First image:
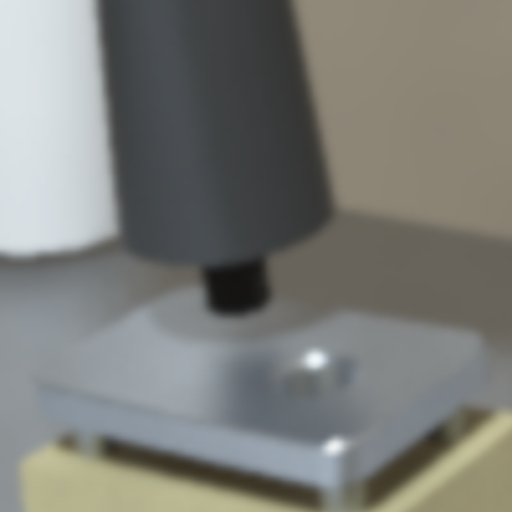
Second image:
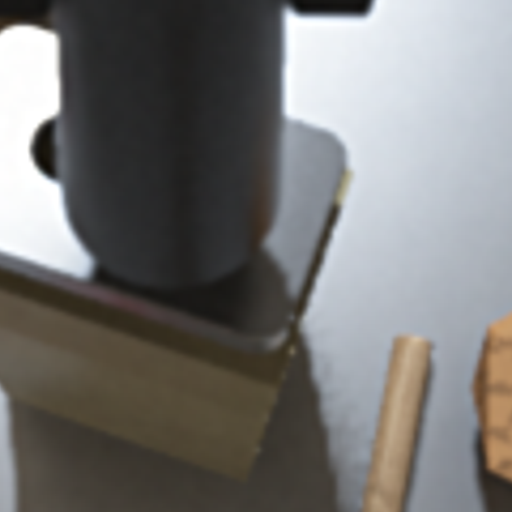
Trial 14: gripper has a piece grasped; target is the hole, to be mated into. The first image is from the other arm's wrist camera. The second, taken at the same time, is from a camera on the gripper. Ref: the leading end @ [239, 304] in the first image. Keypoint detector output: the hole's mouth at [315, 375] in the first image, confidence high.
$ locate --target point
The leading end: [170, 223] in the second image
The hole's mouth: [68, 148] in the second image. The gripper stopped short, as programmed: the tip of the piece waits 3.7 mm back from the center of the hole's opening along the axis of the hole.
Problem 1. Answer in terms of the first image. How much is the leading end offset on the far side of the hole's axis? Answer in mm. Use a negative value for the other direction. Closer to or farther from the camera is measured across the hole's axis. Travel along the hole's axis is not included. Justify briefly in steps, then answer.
The first image: leading end at [239, 304], hole at [315, 375]
The second image: leading end at [170, 223], hole at [68, 148]
Let g be the gap along the axis, d the offset away from the first image's camera, and s the offset to the right in the first image
s ≈ -7.3 mm
In the first image it looks 9.8 mm out along the axis: 0.91 g + 0.42 d + 0.01 s = 9.8
In the second image it looks -9.8 mm out along the axis: 0.44 g - 0.86 d - 0.26 s = -9.8
Solving: g = 3.7 mm, d = 15.5 mm
=> 15.5
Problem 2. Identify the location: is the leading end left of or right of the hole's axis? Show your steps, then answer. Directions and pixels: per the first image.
Leading end at [239, 304], hole at [315, 375]
Gap along the axis ≈ 3.7 mm
Pushed straight in, it lands at [244, 332]
Its miss has a component of 63.5 px left
Scale that way ≈ 8.72 px/mm
Offset = 63.5 / 8.72 = 7.3 mm
=> Left
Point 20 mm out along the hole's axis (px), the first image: [289, 213]
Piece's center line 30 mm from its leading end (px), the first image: [203, 67]
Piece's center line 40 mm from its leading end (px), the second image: [170, 47]
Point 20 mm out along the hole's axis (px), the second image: [61, 68]
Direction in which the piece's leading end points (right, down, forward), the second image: [0.00, 0.28, 0.96]
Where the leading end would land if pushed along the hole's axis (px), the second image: [169, 234]
